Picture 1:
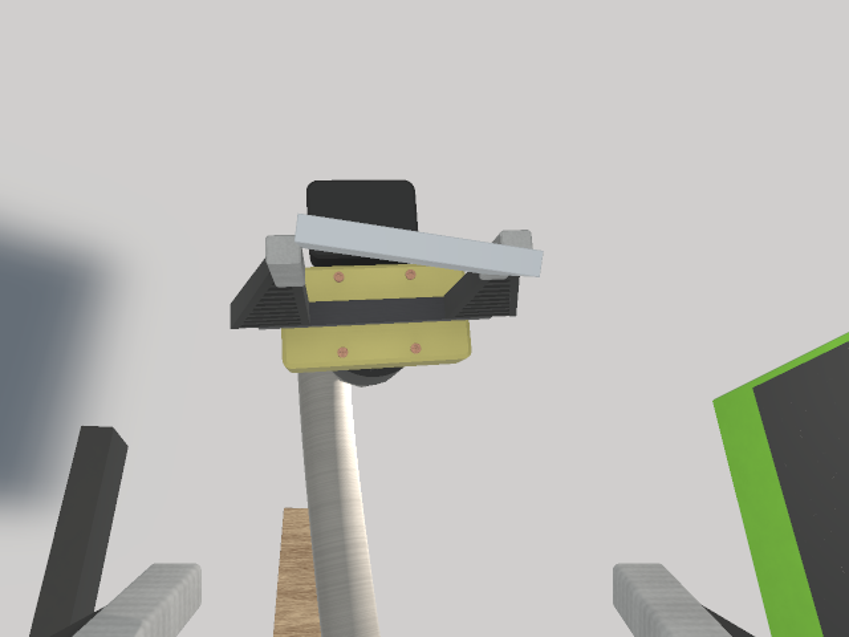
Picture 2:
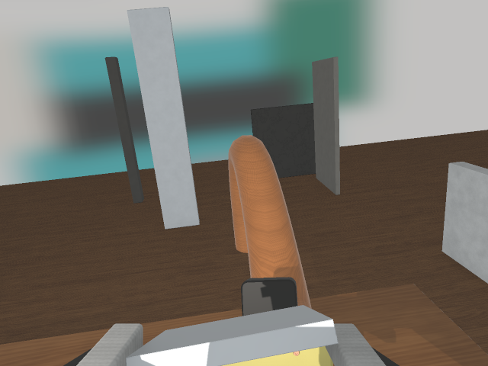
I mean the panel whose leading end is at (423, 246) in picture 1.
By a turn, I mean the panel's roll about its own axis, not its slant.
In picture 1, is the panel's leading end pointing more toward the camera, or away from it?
toward

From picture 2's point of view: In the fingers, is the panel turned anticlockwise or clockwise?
anticlockwise
